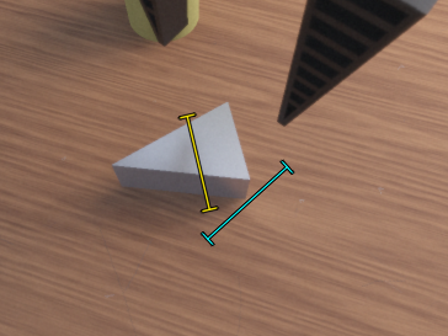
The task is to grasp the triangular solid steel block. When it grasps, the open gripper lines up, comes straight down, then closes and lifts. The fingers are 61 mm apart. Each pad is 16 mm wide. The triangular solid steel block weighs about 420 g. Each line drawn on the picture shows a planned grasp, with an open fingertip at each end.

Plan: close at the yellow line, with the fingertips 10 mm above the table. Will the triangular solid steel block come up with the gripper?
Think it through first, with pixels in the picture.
Open fingertips: (187, 116) and (209, 209)
Way in: clear.
The fingers overlap it by 22 mm from their tips.
Width at the pads: 38 mm
Once gripped, the pads press on it about 20° from head-on.
Weight: about 420 g
Center of mass: (197, 159), 0 mm horizontally from the middle of where it's gripped
The pads can hold that.
Answer: Yes
